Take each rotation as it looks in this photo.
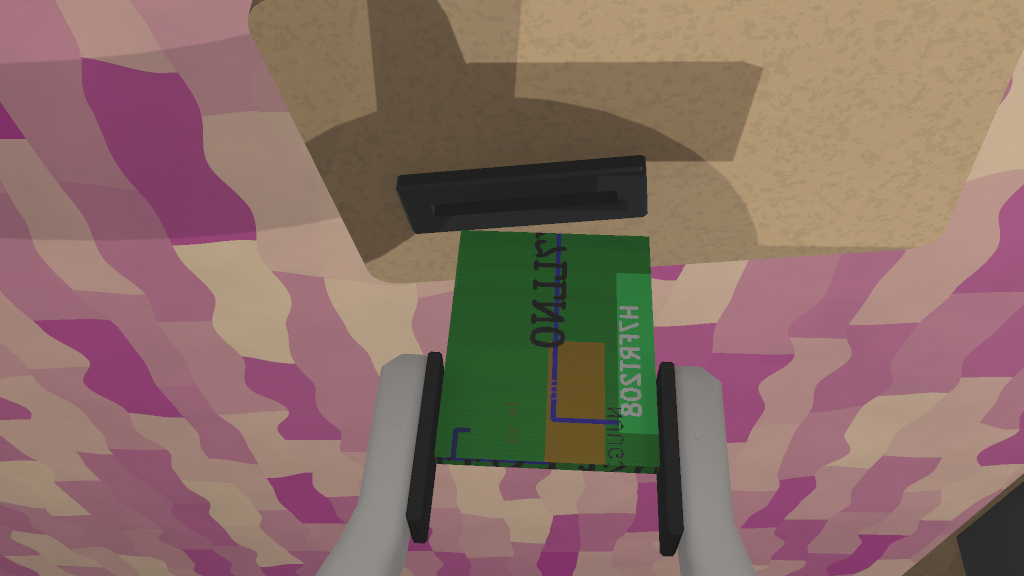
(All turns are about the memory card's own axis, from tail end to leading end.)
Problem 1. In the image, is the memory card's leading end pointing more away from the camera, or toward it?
Away
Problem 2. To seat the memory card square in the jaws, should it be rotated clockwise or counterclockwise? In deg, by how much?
0 degrees
